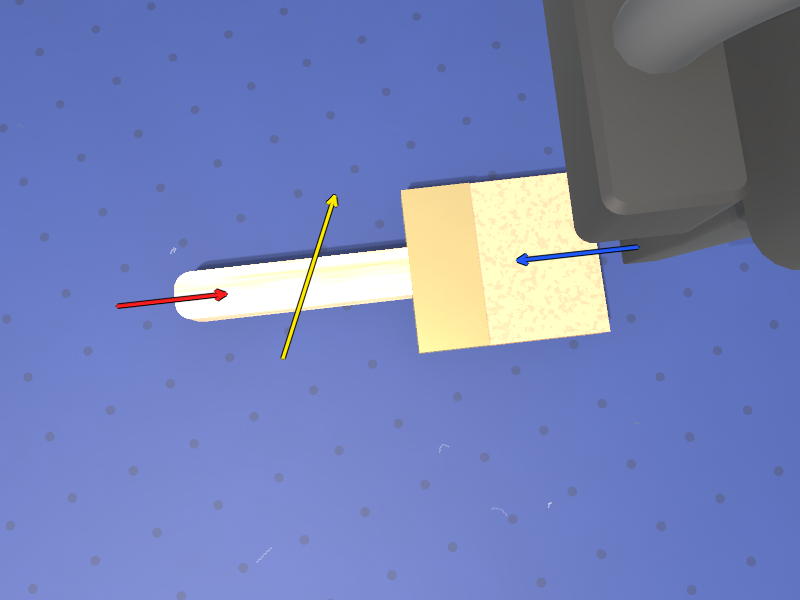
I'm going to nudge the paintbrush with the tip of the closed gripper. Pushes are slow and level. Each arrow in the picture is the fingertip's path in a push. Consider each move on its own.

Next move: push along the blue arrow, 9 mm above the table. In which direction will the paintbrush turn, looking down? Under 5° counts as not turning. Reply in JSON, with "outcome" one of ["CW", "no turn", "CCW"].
{"outcome": "no turn"}

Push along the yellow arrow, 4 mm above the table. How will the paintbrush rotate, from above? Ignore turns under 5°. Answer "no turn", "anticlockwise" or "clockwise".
clockwise
